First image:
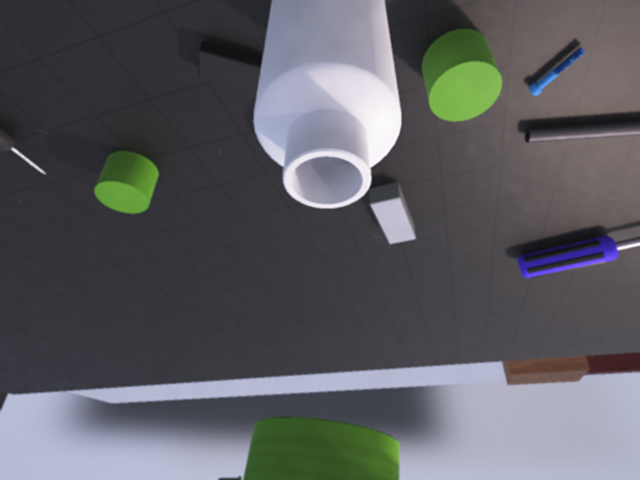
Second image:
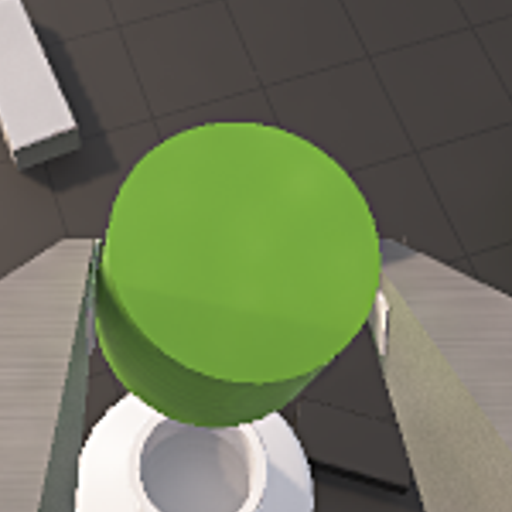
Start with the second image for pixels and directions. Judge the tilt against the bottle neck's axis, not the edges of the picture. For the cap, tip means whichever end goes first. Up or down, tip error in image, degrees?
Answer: Up 3°

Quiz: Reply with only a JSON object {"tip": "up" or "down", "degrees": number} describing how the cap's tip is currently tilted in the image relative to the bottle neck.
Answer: {"tip": "up", "degrees": 3}

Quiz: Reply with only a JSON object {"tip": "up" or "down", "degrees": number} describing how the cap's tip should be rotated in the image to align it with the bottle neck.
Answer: {"tip": "down", "degrees": 3}

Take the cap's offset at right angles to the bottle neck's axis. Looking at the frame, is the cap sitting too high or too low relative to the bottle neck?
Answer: Too high

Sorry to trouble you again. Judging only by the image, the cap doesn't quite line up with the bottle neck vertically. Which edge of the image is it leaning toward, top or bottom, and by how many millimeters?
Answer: Top, 6 mm

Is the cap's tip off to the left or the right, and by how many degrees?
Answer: The left, 6°

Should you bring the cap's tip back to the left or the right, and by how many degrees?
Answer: The right, 6°
